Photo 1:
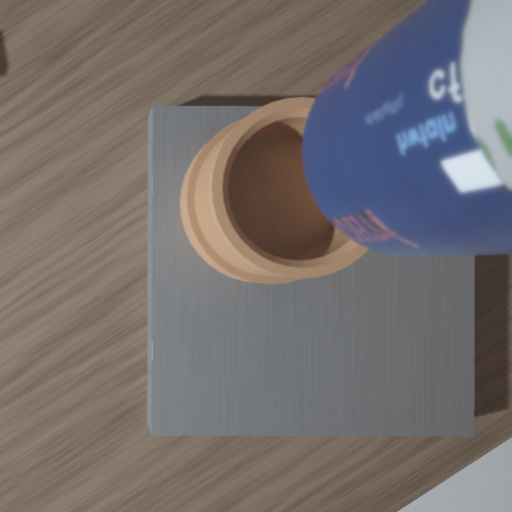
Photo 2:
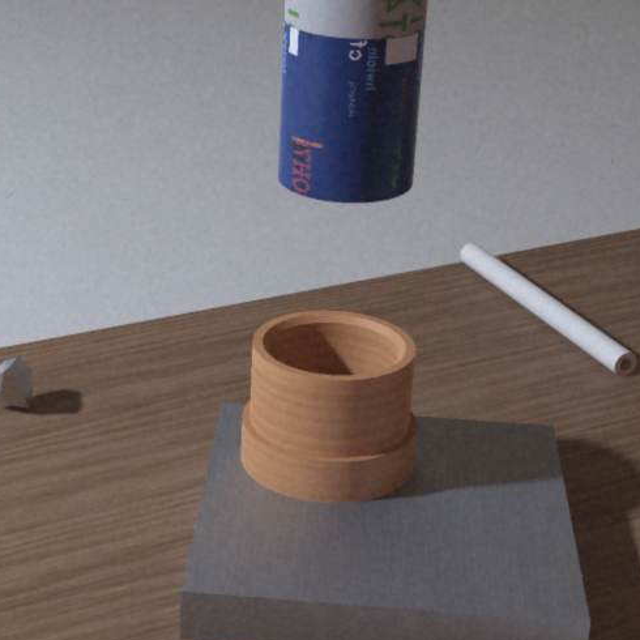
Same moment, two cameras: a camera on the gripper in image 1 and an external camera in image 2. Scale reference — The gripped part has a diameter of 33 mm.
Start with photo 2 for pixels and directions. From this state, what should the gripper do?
It's lined up and straight, so guide it straight in.
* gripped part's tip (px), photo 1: [406, 150]
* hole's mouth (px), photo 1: [302, 187]
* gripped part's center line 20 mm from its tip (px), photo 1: [496, 118]
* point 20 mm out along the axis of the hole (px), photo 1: [339, 174]
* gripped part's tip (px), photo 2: [345, 180]
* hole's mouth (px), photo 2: [334, 343]
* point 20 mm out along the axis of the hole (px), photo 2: [338, 271]
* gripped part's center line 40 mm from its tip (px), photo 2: [355, 18]
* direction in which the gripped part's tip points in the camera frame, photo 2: [-0.03, 0.90, 0.43]
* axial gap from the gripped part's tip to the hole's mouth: 44 mm
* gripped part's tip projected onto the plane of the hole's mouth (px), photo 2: [335, 343]
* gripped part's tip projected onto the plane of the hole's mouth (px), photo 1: [303, 187]
